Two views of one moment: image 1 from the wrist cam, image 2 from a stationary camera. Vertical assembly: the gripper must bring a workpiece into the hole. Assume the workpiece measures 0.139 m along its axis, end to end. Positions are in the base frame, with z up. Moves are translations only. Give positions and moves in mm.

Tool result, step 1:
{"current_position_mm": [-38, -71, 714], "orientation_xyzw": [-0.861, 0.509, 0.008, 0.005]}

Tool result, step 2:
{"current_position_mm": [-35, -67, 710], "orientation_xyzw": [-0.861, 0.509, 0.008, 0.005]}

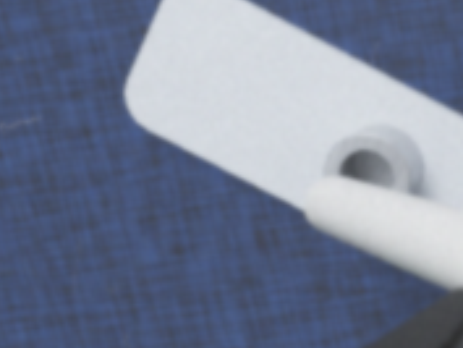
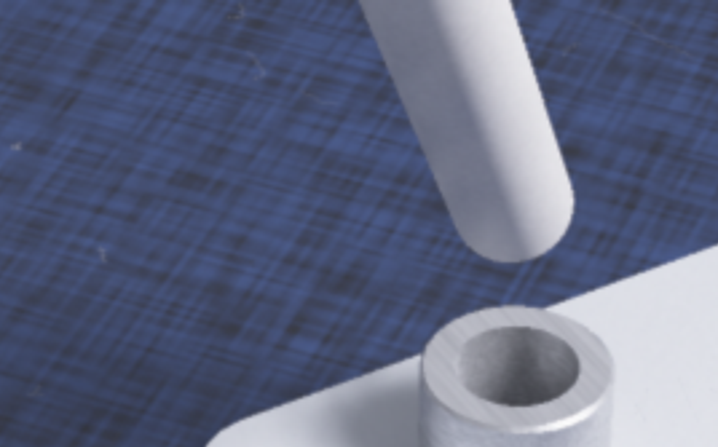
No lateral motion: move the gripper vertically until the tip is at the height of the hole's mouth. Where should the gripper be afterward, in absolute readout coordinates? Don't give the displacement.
[-35, -67, 691]
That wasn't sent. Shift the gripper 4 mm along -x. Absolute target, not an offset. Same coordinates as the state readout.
[-39, -67, 710]
